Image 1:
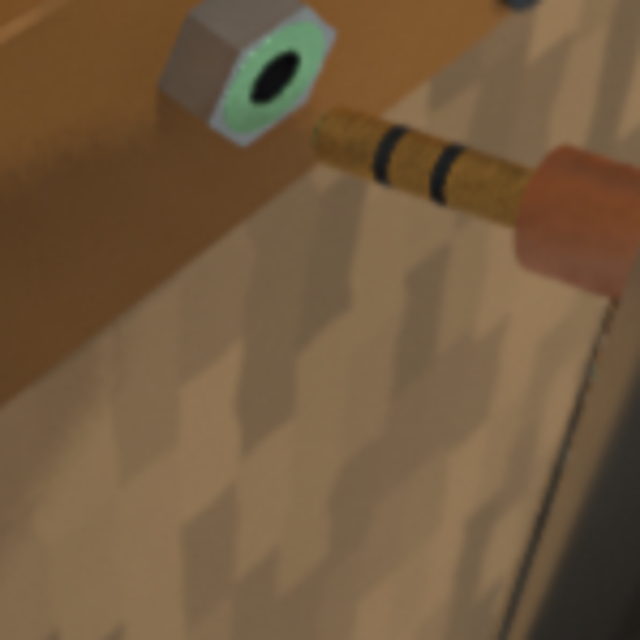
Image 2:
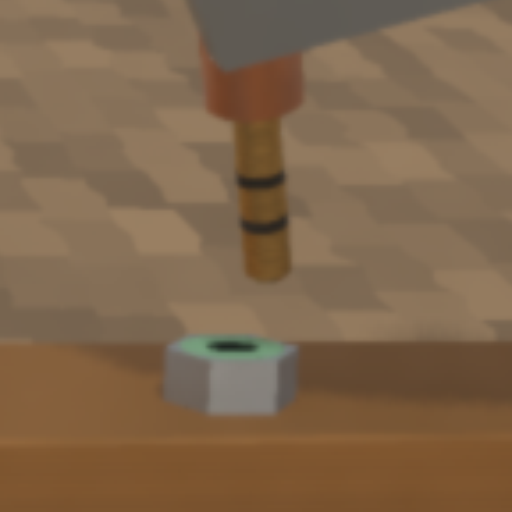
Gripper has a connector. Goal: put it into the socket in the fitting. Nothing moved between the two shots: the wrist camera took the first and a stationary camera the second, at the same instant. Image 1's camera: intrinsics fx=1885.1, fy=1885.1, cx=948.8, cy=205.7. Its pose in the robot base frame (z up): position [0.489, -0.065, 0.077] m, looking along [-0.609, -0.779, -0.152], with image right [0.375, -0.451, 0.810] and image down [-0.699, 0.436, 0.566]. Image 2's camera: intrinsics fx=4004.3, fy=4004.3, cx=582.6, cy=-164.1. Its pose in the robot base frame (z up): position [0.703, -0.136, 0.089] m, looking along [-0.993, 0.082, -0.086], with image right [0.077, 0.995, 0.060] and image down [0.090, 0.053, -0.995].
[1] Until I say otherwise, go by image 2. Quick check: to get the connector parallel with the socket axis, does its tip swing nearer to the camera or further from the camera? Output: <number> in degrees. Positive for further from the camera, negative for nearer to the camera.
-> -16
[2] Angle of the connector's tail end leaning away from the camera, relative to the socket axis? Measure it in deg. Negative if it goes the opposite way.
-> -16
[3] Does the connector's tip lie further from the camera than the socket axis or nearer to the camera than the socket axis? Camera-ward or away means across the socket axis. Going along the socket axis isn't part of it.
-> nearer
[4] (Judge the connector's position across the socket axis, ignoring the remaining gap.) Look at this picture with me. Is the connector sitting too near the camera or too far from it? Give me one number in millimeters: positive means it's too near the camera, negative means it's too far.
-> +1 mm
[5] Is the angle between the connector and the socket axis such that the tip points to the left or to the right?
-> right
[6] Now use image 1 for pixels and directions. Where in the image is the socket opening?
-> (274, 77)
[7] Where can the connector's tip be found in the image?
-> (325, 132)
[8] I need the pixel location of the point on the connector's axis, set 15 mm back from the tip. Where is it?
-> (565, 213)
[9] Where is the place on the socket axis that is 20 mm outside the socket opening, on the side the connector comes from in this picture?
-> (545, 277)
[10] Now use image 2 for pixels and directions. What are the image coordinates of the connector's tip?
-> (268, 275)
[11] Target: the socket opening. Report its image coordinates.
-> (232, 347)
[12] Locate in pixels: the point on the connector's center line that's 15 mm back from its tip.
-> (253, 87)
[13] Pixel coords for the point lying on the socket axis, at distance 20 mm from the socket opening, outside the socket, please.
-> (246, 76)
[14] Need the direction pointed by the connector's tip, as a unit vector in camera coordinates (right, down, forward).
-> [0.04, 0.93, 0.36]
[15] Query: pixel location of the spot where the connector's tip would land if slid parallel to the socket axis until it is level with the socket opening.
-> (264, 353)
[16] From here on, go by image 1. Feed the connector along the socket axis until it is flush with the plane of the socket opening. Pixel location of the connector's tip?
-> (248, 75)
